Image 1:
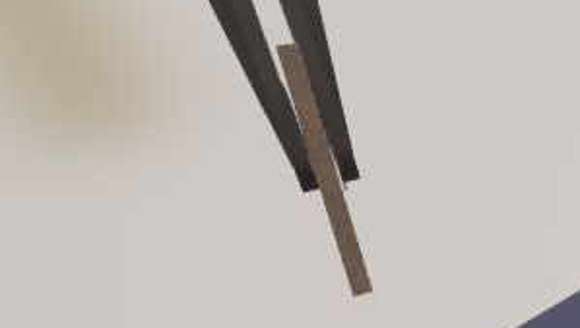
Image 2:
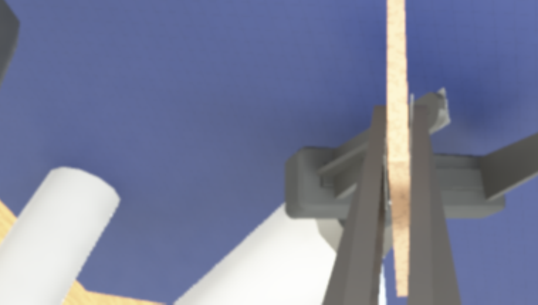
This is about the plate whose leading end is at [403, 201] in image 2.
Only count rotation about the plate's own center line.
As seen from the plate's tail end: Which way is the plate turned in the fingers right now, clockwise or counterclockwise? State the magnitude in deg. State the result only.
Counterclockwise, 3°
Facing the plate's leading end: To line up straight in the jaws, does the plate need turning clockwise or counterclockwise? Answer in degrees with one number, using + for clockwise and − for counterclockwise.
-3
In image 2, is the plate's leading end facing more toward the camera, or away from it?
Away
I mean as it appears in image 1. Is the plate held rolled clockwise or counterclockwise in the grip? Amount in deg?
Clockwise, 3°
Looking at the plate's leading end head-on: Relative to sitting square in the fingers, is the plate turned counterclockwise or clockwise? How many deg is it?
Clockwise, 3°
